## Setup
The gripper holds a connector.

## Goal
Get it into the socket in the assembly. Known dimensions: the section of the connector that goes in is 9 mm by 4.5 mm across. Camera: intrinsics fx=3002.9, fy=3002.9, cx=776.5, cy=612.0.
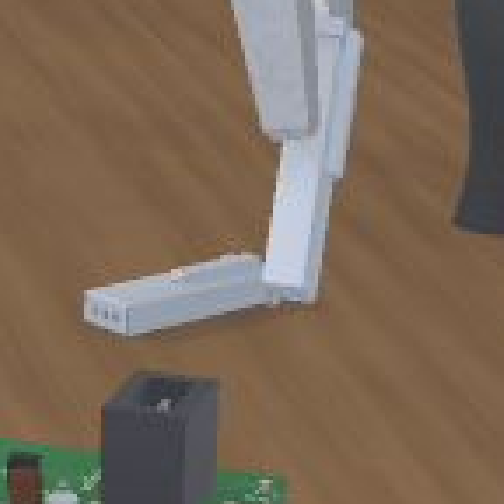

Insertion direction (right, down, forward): [-0.11, 0.92, 0.38]

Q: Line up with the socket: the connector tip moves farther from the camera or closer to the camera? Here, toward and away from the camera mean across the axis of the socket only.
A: Farther

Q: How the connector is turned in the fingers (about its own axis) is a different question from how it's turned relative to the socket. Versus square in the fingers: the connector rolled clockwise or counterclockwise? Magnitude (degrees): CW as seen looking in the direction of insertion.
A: 0°
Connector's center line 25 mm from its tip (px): [322, 69]
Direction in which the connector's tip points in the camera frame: [-0.13, 0.99, -0.09]
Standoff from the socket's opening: 13 mm
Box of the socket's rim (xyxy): [125, 376, 196, 409]

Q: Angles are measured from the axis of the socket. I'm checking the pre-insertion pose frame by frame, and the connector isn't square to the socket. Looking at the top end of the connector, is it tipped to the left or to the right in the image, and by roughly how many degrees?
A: To the right, about 6°

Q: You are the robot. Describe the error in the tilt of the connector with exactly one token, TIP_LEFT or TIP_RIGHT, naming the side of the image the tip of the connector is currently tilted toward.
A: TIP_LEFT
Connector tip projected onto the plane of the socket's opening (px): [282, 409]

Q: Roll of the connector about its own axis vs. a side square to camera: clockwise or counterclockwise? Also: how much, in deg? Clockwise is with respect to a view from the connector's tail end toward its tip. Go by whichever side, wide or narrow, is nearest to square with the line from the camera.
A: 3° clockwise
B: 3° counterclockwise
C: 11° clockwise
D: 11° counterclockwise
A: C

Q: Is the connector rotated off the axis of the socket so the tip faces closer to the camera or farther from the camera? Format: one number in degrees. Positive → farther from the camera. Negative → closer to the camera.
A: -27
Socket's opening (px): [161, 392]

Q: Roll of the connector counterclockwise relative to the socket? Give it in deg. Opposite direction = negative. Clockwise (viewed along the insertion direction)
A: 2
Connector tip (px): [288, 293]
